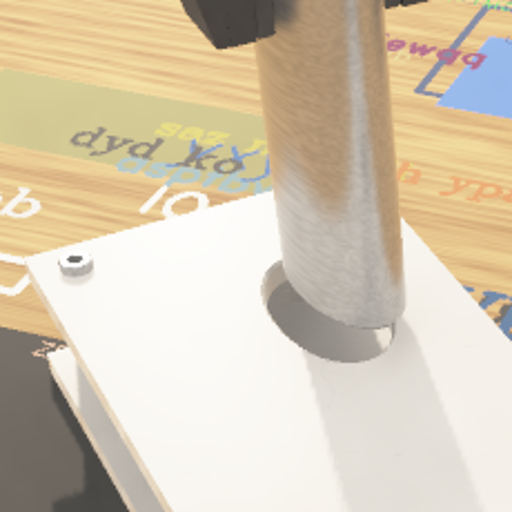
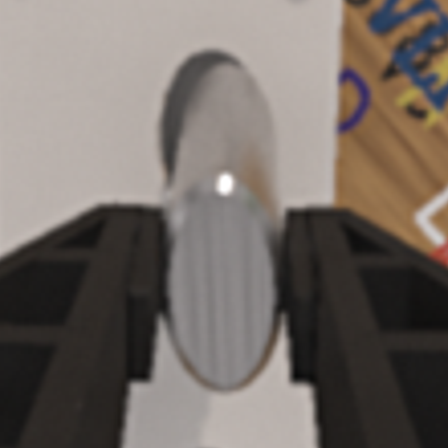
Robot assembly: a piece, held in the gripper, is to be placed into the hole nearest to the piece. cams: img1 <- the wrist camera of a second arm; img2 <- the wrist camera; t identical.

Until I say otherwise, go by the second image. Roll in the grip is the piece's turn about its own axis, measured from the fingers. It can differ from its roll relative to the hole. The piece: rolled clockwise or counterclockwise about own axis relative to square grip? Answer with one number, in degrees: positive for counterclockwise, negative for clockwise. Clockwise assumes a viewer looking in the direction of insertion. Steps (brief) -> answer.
Across its leading end, its midline runs from (190, 148) to (267, 146)
Square in the fingers, that would run from (190, 146) to (267, 148)
So it's rolled about 3° counterclockwise
Final answer: 3
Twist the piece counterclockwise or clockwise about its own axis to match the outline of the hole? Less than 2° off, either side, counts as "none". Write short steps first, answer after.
Across its leading end, its midline runs from (190, 148) to (267, 146)
Matched to the hole, that would run from (190, 146) to (267, 148)
So it's rolled about 3° counterclockwise
Final answer: clockwise
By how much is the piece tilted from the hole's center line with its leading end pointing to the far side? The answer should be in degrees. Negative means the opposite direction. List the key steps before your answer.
If it were straight, the piece would be seen about 17° from end-on
It's seen about 17° from end-on
Its tail end leans 17 - 17 = 0°
Final answer: 0
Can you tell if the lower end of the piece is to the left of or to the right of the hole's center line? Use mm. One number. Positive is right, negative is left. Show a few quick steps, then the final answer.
Leading end at (229, 147), hole at (210, 140)
Gap along the axis ≈ 2.5 mm
Pushed straight in, it lands at (229, 141)
Its miss has a component of 18.8 px right
Scale that way ≈ 7.27 px/mm
Offset = 18.8 / 7.27 = 2.6 mm
Final answer: 2.6
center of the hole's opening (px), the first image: (327, 306)
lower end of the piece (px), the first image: (344, 285)
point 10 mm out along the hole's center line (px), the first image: (319, 239)
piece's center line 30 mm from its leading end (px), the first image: (321, 69)
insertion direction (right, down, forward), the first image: [-0.01, 0.72, 0.70]
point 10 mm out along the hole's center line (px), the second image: (209, 162)
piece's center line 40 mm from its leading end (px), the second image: (223, 256)
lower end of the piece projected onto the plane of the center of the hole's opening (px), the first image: (346, 301)
